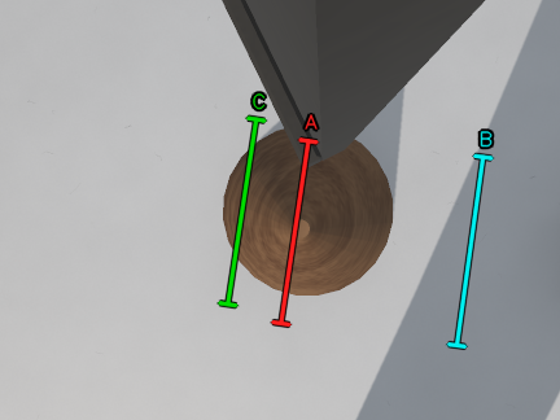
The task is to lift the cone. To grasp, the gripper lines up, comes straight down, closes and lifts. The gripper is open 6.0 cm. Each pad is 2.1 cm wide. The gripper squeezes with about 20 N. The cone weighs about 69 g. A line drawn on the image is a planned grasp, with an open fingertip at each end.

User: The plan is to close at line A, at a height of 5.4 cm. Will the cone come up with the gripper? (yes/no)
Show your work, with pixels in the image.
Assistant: Open fingertips: [281, 323] and [308, 141]
Way in: clear.
The fingers overlap it by 2.4 cm from their tips.
Width at the pads: 2.4 cm
Once gripped, the pads press on it about 25° from head-on.
Weight: about 69 g
Center of mass: [306, 213], 0.1 cm horizontally from the middle of where it's gripped
The pads can hold that.
Answer: yes
